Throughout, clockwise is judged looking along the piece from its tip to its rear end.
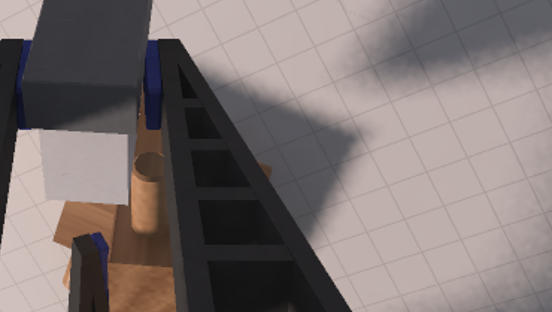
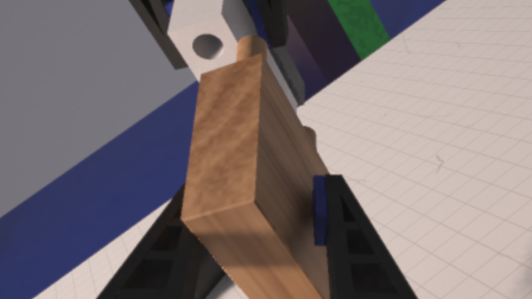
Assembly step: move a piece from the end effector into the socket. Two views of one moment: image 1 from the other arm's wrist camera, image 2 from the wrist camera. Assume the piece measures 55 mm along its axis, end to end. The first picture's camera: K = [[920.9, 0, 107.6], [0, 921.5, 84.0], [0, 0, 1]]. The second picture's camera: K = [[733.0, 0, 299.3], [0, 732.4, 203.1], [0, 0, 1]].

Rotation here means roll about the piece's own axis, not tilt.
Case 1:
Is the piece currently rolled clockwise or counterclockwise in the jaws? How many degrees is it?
24° clockwise
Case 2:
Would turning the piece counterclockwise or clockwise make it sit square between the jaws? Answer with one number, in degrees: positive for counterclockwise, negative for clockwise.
24
